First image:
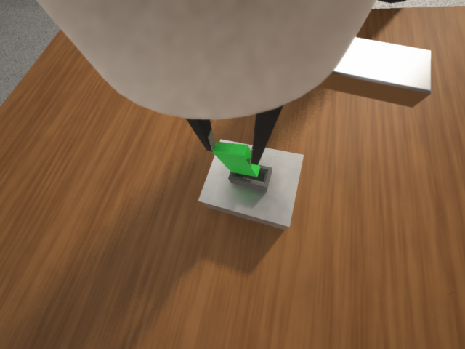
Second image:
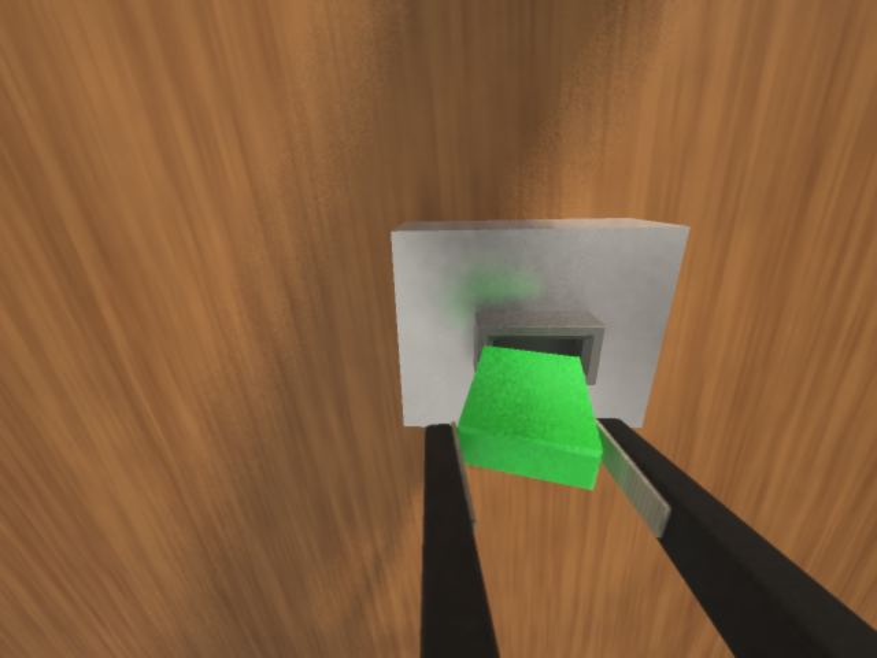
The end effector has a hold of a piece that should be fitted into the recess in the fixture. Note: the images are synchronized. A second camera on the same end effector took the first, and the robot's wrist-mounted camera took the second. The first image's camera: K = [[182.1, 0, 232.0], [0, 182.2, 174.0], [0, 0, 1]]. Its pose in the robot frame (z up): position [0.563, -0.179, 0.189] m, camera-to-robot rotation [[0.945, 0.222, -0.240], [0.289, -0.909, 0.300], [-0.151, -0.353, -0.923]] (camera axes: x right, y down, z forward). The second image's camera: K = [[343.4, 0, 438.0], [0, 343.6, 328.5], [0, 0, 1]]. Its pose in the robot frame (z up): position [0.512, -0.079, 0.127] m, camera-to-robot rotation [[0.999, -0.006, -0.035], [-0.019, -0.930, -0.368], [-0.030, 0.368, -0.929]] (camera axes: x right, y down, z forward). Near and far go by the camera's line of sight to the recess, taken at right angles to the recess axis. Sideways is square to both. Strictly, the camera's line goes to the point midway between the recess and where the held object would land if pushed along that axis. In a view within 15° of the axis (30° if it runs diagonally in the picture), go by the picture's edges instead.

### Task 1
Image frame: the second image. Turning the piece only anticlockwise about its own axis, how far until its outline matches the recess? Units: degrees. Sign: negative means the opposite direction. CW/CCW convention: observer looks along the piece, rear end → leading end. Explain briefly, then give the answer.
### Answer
Across its leading end, its midline runs from (486,358) to (573,370)
Matched to the recess, that would run from (486,360) to (573,368)
So it's rolled about 2° clockwise
So: +2
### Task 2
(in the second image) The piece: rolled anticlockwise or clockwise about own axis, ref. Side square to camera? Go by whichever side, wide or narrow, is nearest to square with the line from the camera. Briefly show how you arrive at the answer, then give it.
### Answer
Across its leading end, its midline runs from (486,358) to (573,370)
Square to the camera, that would run from (486,361) to (573,367)
So it's rolled about 4° clockwise
So: Clockwise
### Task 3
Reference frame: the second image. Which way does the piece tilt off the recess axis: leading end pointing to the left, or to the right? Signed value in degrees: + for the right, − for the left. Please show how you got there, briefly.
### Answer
Leading end at (528,364)
30 mm back along its center line: (525,431)
If it were straight, that would be at (560,433)
The difference has a component of 30.4 px to the left
At about 4.95 px/mm, that's 30.4 / 4.95 = 6.1 mm
Its rear end leans asin(6.1 / 30) = 12° that way, so its leading end points to the right
So: +12
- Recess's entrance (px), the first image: (250,172)
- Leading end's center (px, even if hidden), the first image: (245,170)
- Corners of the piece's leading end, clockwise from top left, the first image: (234,164), (259,168), (257,176), (232,171)
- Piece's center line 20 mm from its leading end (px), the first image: (237,159)
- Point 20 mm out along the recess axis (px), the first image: (248,163)
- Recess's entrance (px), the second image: (538,357)
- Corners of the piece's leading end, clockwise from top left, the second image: (487,347), (575,358), (571,382), (485,369)
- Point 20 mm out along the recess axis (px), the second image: (558,394)
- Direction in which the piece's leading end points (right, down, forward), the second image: [0.26, -0.37, 0.89]
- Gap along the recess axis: 4.4 mm
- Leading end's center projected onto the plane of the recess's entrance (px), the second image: (525,357)
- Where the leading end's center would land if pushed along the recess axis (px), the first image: (245,171)
